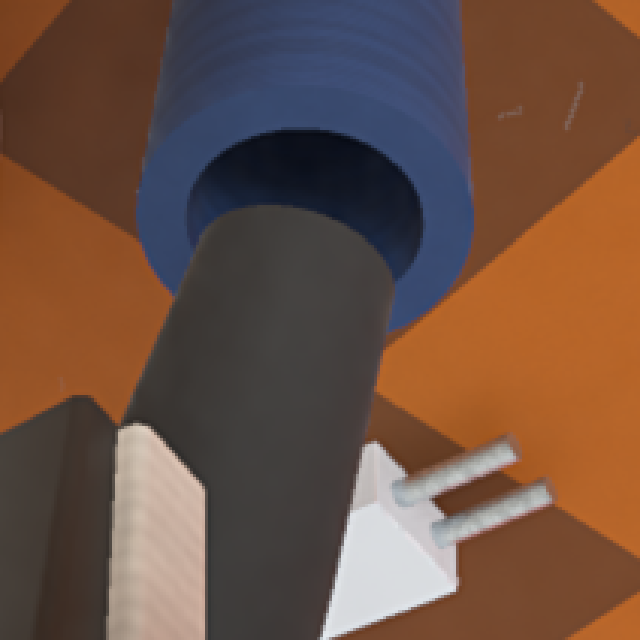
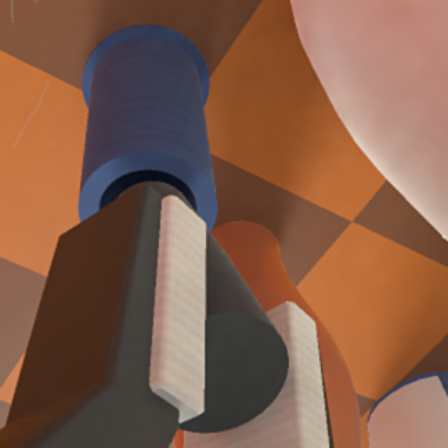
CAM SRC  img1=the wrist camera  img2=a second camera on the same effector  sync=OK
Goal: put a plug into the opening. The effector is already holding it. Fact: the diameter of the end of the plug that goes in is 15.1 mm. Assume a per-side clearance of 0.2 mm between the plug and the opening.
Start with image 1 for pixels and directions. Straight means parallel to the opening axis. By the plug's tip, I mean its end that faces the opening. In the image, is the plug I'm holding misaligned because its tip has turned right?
Yes
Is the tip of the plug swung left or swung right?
It's swung right.
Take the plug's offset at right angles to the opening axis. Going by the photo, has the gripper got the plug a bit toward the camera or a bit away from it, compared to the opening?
A bit away from the camera, 1 mm.
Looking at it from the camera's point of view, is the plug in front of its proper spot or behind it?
behind
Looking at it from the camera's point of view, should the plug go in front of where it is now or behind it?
front
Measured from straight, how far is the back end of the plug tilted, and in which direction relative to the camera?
11°, away from the camera
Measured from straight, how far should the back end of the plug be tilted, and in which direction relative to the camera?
11°, toward the camera
